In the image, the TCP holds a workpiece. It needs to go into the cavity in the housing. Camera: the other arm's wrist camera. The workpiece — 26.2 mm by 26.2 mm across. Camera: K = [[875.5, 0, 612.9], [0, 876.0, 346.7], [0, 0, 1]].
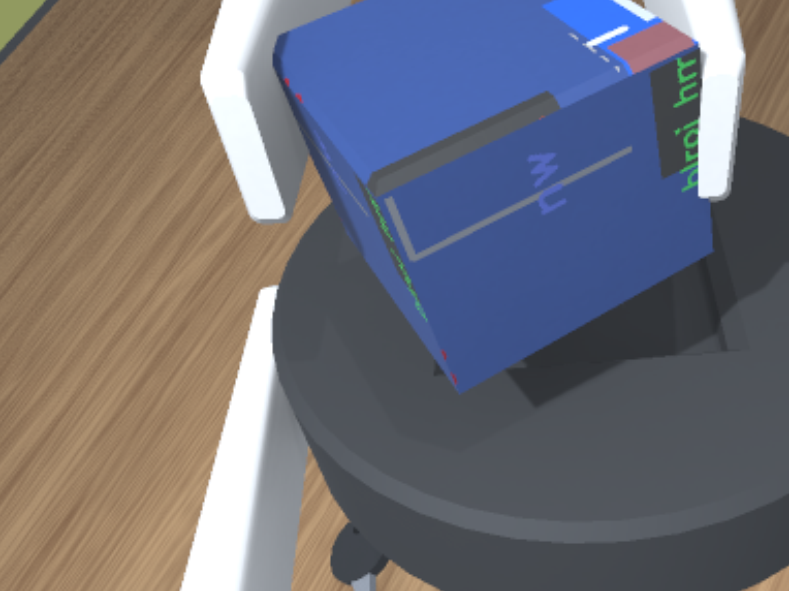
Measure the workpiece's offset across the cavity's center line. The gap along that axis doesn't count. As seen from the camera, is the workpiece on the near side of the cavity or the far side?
near
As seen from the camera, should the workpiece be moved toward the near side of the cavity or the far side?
far
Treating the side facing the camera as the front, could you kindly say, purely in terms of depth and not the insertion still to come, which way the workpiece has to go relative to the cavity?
Toward the back
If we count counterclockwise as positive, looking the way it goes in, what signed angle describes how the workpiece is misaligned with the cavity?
28°
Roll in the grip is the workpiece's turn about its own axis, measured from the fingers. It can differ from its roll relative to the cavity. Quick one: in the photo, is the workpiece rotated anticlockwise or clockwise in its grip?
It's rotated anticlockwise in its grip.
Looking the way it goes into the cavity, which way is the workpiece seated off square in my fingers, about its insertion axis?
Counterclockwise
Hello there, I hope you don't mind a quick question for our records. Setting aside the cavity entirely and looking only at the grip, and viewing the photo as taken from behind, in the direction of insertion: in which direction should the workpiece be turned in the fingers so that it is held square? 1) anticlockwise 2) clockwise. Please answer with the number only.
2
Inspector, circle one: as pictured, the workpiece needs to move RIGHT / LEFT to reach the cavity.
Right
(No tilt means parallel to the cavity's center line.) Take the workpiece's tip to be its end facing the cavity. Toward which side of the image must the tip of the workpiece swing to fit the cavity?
Left
